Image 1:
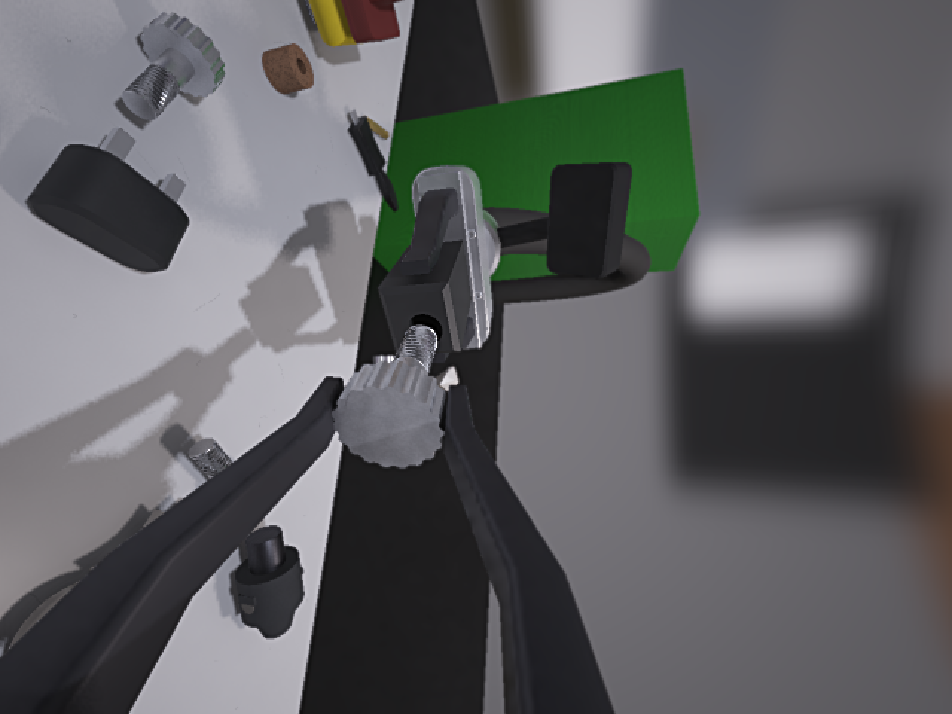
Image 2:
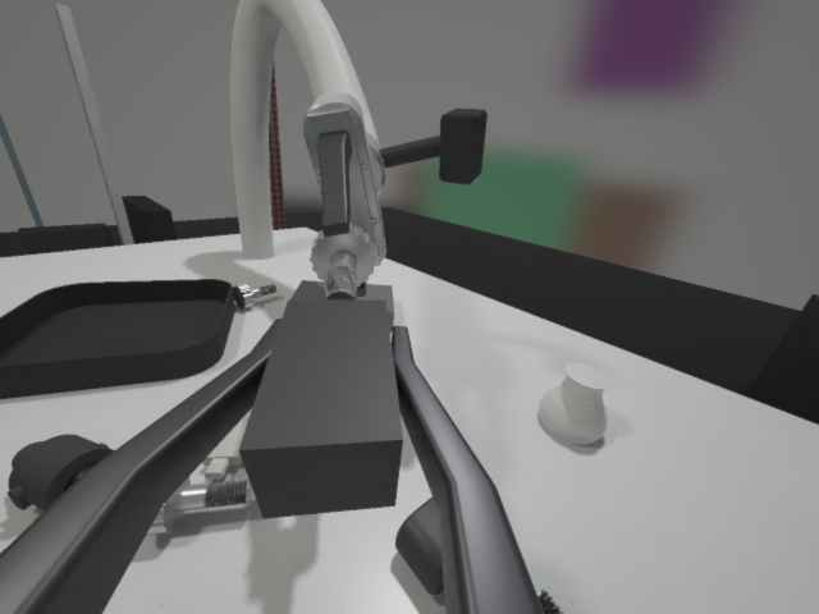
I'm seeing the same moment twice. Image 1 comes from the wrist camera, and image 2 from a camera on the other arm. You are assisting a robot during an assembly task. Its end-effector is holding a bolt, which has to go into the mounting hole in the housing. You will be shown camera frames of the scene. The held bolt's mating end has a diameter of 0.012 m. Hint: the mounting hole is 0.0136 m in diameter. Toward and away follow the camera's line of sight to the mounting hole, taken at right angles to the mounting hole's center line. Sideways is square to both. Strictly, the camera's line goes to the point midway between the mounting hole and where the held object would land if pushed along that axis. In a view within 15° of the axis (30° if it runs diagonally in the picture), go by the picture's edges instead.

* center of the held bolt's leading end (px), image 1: (421, 338)
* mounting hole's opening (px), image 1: (424, 330)
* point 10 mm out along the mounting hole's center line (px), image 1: (419, 343)
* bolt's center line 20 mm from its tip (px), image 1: (408, 372)
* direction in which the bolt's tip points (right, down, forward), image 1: [0.07, -0.56, 0.83]
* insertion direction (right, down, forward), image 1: [0.08, -0.55, 0.83]
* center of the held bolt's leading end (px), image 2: (340, 304)
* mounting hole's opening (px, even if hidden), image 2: (331, 325)
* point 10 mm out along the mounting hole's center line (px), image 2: (333, 308)
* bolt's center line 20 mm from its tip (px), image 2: (342, 277)
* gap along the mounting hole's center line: 10.7 mm
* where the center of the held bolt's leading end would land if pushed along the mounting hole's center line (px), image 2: (339, 322)
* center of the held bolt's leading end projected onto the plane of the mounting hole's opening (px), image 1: (427, 323)

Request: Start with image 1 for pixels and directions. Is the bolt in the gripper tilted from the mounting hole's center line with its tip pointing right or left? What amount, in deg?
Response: 0 degrees

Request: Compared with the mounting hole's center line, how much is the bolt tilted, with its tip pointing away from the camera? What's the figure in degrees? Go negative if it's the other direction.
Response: 0

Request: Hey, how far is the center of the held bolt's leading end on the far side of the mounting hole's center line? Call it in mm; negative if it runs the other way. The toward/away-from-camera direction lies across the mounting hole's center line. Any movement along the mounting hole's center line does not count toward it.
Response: -2.9

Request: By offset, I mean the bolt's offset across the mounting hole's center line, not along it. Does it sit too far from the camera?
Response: No.
